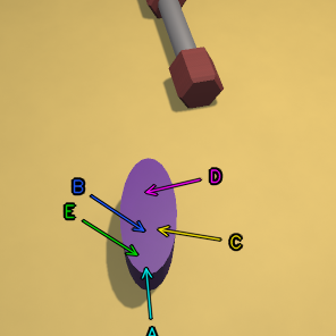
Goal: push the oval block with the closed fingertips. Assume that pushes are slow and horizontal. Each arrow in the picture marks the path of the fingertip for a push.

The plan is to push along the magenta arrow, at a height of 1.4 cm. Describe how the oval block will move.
It slides, and turns counterclockwise by about 25° (seen from above).
